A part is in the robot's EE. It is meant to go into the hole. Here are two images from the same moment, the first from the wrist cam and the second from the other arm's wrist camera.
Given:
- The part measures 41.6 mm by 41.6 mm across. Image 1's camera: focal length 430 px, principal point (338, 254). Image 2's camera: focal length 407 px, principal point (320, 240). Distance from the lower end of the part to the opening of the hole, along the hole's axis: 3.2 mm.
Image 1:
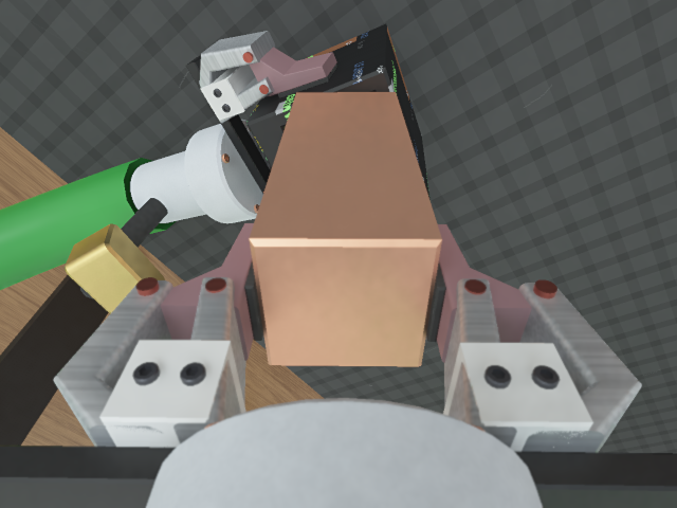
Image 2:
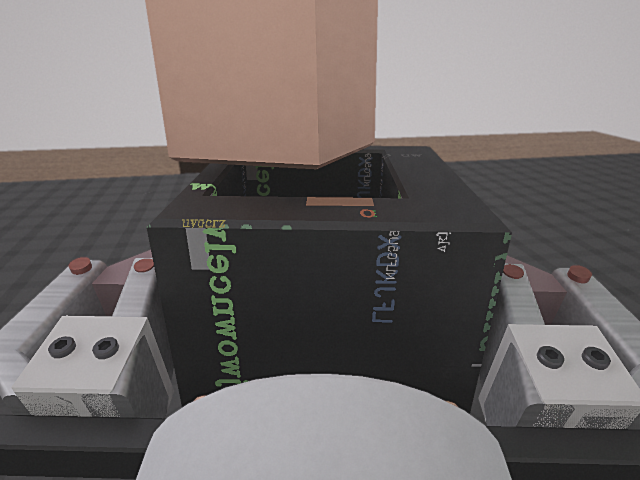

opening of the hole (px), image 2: (309, 168)
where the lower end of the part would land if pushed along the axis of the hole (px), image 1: (346, 135)

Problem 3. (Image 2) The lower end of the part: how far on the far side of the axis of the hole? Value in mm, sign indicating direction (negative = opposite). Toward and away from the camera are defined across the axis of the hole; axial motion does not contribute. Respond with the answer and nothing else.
4.3

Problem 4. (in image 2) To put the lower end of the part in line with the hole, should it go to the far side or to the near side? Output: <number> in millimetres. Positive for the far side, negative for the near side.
-4.3
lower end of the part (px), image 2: (281, 153)
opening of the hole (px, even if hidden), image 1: (345, 153)
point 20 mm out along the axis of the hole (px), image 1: (342, 175)
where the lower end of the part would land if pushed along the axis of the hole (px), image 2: (281, 164)
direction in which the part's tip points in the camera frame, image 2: [0.02, 0.94, 0.35]
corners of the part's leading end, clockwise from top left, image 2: (176, 161), (258, 142), (369, 146), (316, 169)
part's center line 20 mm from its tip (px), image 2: (276, 75)
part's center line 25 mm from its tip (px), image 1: (345, 162)

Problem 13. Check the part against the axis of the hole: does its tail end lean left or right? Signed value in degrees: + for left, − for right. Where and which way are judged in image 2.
1.4

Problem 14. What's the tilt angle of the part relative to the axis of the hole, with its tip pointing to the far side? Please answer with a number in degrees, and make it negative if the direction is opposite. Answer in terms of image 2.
-5.5

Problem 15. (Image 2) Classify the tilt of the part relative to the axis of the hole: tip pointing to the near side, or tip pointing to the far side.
near side
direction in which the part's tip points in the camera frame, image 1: [0.02, -0.59, 0.81]
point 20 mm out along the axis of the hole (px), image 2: (309, 90)

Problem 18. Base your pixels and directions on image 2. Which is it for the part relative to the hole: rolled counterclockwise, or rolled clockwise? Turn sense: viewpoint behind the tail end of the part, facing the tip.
clockwise
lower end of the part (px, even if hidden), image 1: (345, 139)
